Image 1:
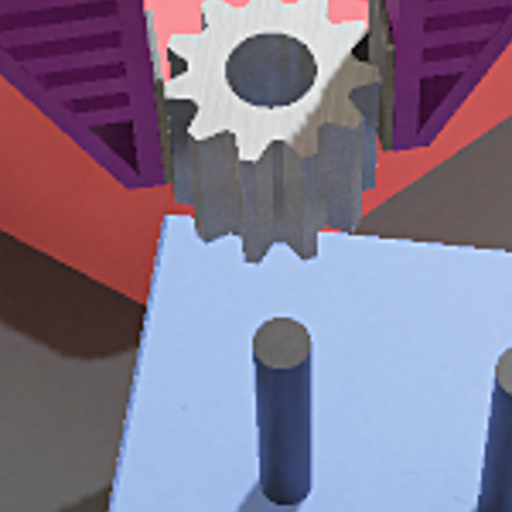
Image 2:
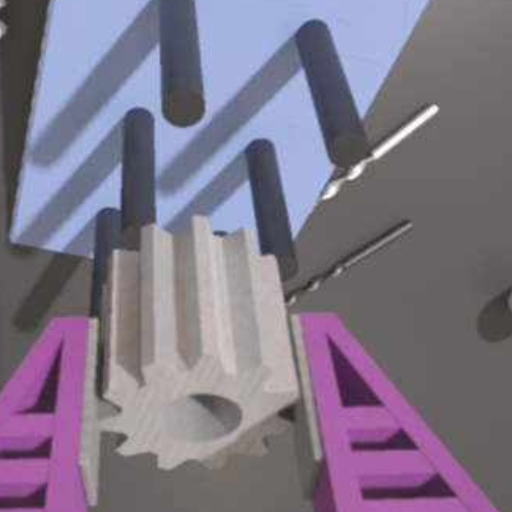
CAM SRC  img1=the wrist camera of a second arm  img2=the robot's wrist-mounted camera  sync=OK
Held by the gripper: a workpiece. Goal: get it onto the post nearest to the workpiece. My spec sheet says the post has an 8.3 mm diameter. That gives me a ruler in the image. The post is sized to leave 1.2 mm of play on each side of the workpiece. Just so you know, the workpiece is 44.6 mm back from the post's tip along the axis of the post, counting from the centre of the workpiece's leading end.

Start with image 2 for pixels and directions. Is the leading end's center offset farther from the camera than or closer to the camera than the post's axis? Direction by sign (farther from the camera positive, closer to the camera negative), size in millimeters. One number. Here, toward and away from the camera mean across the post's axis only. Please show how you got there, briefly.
Image 2: leading end at [190, 283], post at [183, 108]
Image 1: leading end at [273, 177], post at [281, 342]
Let g be the gap along the axis, d the offset away from image 2's camera, and s the offset to the right in image 2
s ≈ -0.5 mm
In image 2 it looks 24.2 mm out along the axis: 0.53 g + 0.85 d = 24.2
In image 1 it looks 20.6 mm out along the axis: 0.47 g - 0.87 d + 0.16 s = 20.6
Solving: g = 44.9 mm, d = 0.5 mm
Final answer: 0.5

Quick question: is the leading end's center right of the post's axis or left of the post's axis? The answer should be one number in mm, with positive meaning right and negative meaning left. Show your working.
Leading end at [190, 283], post at [183, 108]
Gap along the axis ≈ 44.6 mm
Pushed straight on, it lands at [181, 111]
Its miss has a component of 2.6 px left
Scale that way ≈ 5.39 px/mm
Offset = 2.6 / 5.39 = 0.5 mm
Final answer: -0.5

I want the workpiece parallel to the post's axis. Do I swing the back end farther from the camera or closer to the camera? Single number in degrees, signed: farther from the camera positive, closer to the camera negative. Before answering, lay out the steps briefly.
If it were straight, the workpiece would be seen about 46° from end-on
It's seen about 46° from end-on
Its back end leans 46 - 46 = 0°
Final answer: 0
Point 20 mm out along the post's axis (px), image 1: [279, 271]
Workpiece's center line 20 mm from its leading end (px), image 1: [271, 86]
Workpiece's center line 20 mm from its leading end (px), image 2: [197, 396]
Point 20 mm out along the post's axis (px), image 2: [187, 175]
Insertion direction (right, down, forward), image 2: [-0.04, -0.75, 0.66]
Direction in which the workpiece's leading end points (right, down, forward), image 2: [-0.04, -0.75, 0.66]
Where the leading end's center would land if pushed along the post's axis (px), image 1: [279, 346]
